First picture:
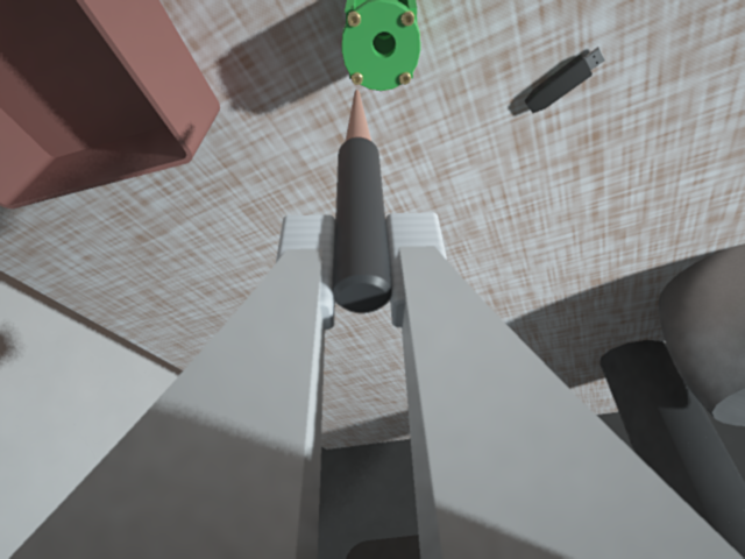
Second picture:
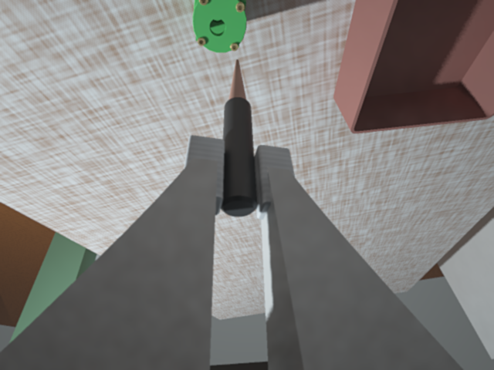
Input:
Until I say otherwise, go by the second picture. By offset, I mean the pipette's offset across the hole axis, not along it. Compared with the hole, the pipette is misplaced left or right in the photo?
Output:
Right

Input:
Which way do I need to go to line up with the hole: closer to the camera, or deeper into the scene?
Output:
Closer to the camera.

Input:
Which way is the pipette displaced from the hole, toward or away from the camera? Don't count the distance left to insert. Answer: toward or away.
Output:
away

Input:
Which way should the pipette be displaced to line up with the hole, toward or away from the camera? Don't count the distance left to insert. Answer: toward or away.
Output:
toward

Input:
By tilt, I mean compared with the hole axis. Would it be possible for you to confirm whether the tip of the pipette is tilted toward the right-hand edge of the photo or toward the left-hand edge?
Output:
It is tilted toward the right-hand edge.
